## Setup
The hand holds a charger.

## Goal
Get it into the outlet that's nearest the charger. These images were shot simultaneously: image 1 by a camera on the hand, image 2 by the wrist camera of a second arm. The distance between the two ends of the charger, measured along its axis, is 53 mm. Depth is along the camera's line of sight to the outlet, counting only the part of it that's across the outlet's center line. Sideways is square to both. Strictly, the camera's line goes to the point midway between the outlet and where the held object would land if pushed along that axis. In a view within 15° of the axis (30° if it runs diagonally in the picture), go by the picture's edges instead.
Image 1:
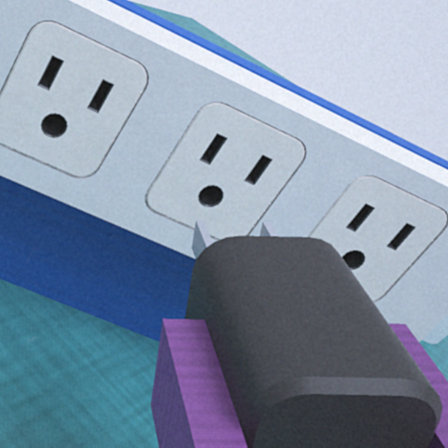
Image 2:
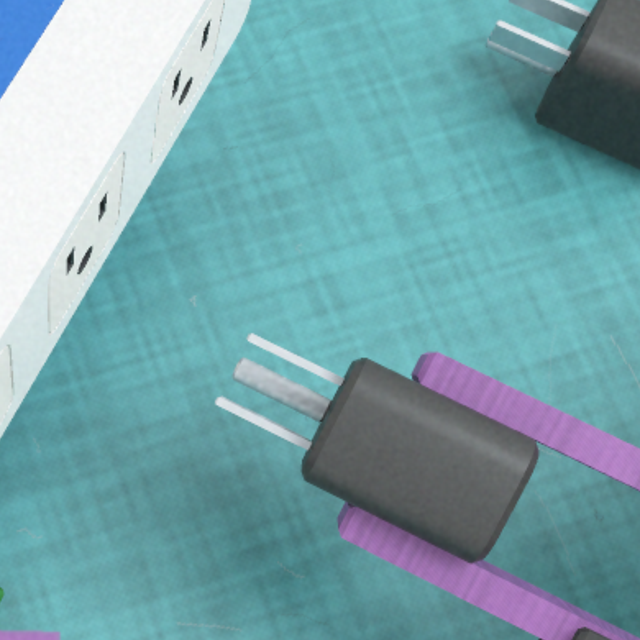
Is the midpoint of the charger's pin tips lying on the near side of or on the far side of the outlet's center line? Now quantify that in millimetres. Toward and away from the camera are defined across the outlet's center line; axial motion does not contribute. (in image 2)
0 mm

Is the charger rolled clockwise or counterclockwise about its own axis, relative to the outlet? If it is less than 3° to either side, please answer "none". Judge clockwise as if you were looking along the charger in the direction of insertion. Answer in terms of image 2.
counterclockwise

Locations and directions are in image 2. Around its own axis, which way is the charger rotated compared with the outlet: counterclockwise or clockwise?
counterclockwise

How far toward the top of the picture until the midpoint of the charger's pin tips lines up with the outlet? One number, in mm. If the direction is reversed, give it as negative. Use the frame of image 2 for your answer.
8

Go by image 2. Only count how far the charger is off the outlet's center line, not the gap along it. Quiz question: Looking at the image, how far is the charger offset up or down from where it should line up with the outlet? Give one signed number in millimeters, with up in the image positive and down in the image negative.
-8 mm
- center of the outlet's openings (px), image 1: (224, 177)
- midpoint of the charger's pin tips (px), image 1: (225, 256)
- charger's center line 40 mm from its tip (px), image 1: (292, 408)
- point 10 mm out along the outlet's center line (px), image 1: (234, 196)
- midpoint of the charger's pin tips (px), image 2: (234, 367)
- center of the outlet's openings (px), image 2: (85, 246)
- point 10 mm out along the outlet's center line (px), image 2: (133, 270)
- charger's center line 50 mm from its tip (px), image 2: (484, 490)
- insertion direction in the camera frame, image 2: [-0.88, -0.45, 0.14]
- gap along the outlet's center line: 35 mm
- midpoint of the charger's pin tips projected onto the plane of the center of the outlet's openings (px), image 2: (67, 284)
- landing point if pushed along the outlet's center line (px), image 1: (191, 176)
